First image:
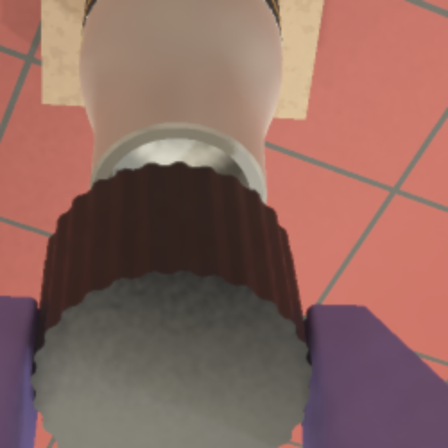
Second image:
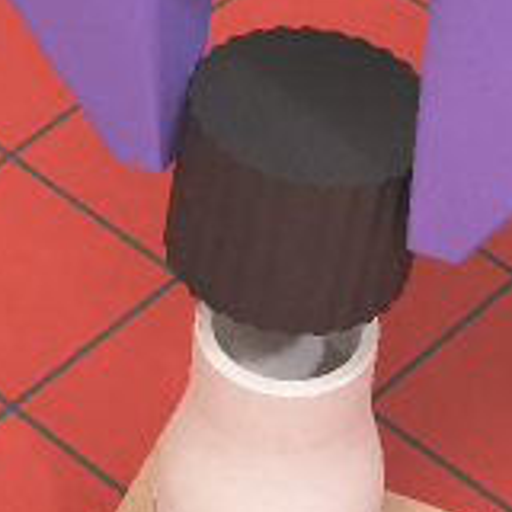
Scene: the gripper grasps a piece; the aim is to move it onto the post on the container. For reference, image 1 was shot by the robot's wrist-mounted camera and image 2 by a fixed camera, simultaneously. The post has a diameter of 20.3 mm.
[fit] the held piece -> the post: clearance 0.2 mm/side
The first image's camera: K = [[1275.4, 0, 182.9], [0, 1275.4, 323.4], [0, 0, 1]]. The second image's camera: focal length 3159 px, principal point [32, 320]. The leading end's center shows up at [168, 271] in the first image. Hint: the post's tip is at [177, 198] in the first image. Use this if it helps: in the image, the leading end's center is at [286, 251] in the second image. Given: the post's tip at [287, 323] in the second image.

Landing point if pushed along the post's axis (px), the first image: [170, 202]
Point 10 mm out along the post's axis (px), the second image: [293, 261]
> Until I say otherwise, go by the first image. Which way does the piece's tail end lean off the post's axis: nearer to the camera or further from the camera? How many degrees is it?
Nearer, 8°
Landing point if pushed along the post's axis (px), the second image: [278, 325]
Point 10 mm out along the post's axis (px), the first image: [176, 255]
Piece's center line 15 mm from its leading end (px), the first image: [171, 355]
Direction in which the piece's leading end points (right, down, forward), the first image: [-0.03, -0.58, 0.81]
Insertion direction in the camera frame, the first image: [0.01, -0.69, 0.73]
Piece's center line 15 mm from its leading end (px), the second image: [307, 143]
